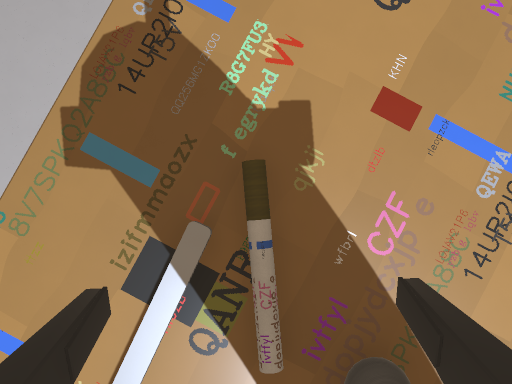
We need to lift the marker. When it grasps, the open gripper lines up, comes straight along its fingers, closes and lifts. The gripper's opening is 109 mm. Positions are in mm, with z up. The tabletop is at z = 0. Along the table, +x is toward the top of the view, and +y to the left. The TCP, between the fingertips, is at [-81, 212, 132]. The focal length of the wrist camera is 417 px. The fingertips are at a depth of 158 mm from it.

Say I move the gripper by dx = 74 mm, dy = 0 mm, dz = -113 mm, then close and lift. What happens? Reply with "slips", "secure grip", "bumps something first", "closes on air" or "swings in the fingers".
closes on air

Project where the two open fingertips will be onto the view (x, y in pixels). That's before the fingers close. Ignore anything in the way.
[169, 148] and [335, 143]

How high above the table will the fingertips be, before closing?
19 mm

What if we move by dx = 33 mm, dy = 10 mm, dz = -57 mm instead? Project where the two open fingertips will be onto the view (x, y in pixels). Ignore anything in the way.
[128, 211] and [338, 204]

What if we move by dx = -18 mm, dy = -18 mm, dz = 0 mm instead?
[156, 347] and [443, 337]

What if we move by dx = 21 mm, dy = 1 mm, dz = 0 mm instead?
[108, 244] and [393, 235]
